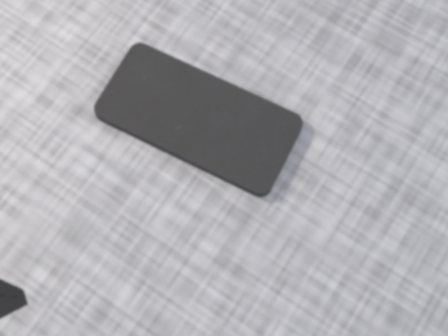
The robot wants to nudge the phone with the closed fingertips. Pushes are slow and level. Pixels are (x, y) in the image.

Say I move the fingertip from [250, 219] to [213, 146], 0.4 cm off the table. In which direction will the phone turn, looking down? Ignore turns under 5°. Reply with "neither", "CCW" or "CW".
CCW
